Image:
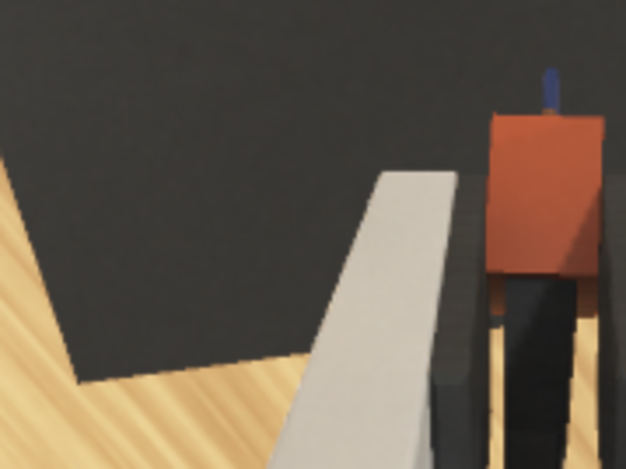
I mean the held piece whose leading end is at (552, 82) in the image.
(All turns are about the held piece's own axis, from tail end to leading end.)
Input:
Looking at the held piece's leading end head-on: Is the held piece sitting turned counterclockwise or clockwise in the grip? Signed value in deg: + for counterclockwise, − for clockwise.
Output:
-2
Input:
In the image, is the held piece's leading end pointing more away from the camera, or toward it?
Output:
Away
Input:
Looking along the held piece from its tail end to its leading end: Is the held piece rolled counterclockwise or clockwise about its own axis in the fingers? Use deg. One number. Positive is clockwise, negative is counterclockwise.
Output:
-2
